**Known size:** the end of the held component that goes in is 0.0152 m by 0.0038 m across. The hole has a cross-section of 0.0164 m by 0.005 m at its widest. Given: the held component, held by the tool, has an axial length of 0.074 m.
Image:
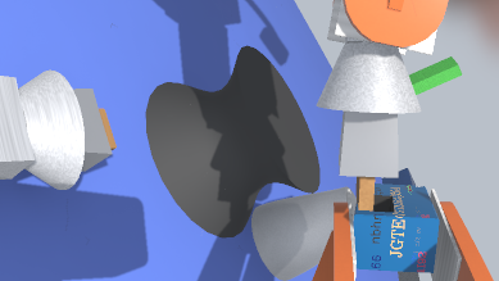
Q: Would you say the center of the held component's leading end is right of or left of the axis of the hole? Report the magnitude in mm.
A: Left, 5 mm

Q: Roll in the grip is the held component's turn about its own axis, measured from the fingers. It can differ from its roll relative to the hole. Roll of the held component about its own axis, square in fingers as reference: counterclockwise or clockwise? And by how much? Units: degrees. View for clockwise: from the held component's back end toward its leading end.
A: Clockwise, 5°

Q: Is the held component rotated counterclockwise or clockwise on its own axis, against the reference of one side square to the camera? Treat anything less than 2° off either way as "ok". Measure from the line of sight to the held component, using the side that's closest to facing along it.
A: Counterclockwise

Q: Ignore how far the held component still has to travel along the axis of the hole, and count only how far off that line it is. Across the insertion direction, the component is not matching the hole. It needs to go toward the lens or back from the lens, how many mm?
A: Back from the lens, 11 mm.
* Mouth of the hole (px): (382, 203)
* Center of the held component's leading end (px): (363, 202)
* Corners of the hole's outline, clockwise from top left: (374, 195), (390, 196), (391, 211), (373, 210)
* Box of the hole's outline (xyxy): [373, 195, 391, 211]
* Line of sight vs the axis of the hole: 74°
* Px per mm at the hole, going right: 3.4
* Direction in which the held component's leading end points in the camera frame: [-0.03, 0.98, 0.22]
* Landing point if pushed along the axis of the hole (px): (363, 212)
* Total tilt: 0°
